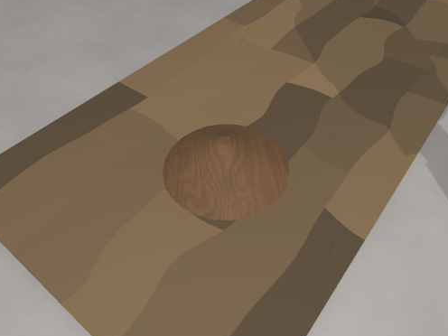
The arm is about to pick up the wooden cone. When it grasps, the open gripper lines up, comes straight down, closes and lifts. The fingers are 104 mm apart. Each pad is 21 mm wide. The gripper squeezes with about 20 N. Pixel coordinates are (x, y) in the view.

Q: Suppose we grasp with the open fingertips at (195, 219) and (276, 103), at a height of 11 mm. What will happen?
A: It slips out of the fingers as they lift.
